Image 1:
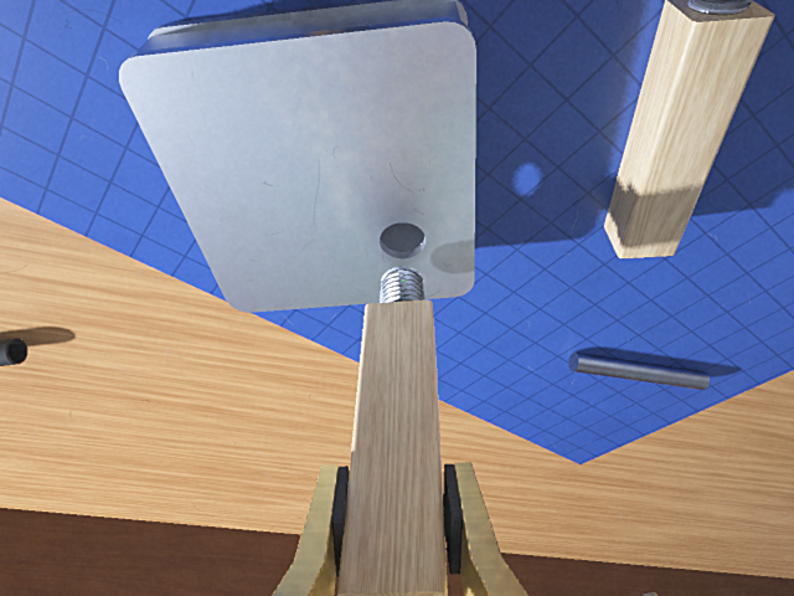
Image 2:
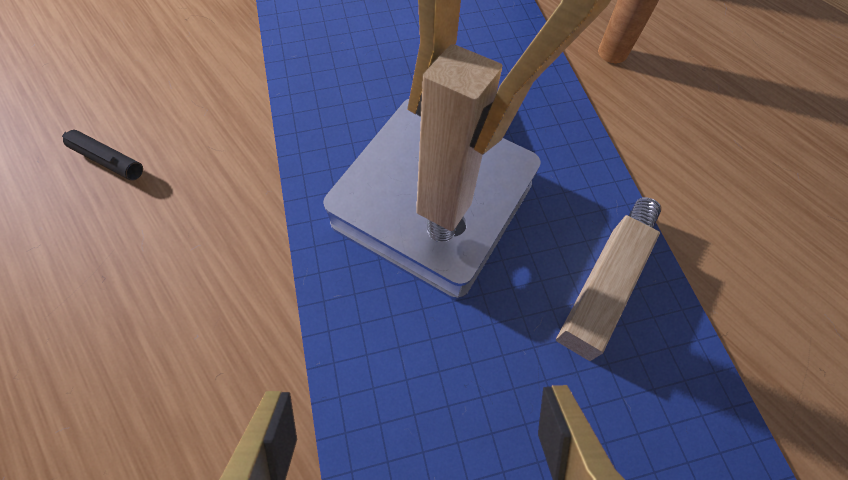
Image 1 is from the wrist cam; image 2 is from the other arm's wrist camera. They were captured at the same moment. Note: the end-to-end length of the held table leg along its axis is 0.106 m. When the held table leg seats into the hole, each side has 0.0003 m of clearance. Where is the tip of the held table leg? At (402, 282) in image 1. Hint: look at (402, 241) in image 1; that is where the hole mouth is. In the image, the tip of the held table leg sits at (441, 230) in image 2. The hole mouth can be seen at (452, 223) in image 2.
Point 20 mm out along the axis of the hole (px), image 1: (403, 279)
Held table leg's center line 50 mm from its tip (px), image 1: (400, 392)
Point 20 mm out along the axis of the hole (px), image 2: (455, 206)
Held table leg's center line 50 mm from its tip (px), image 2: (449, 172)
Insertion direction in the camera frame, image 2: [-0.01, 0.45, 0.89]
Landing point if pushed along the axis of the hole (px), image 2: (440, 238)
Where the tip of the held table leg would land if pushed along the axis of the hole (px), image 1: (402, 265)
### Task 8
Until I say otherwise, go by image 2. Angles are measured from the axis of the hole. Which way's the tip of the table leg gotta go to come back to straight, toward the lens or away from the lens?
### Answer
Away
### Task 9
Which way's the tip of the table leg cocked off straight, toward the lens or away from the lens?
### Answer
Toward
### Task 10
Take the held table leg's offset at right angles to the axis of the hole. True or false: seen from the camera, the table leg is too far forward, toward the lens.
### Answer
True
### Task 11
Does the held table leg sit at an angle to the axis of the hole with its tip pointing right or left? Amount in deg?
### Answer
Left, 0.7°
